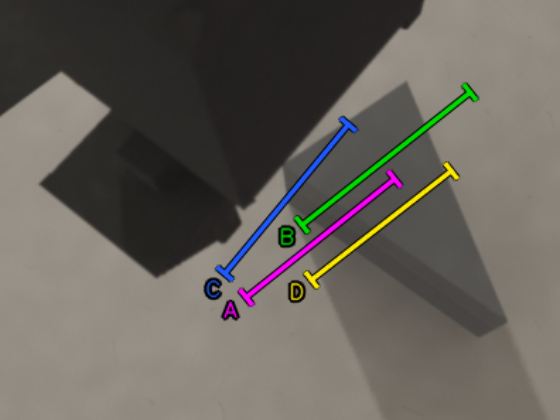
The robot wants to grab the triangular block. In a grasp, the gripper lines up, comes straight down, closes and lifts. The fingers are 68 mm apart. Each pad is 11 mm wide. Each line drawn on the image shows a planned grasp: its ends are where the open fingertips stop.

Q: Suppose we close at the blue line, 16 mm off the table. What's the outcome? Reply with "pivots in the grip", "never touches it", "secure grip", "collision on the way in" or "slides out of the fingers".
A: collision on the way in
